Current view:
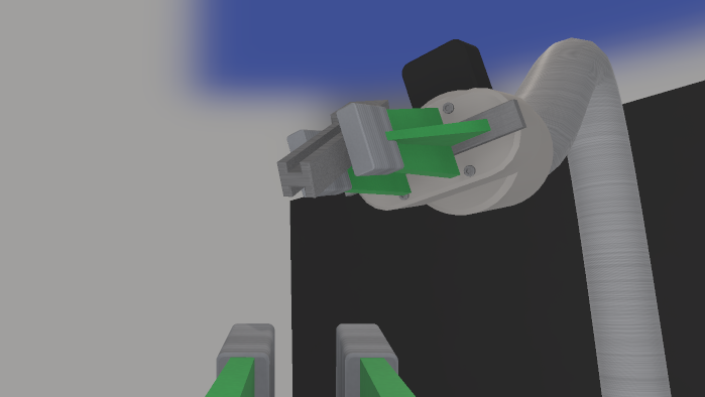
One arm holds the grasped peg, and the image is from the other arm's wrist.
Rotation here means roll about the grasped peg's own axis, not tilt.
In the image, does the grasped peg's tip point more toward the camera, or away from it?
Toward
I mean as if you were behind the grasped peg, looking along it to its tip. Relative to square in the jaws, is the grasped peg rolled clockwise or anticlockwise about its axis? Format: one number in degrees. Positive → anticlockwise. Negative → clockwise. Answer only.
21.9
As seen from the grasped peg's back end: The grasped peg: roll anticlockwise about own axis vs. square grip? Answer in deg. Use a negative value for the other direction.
21.9
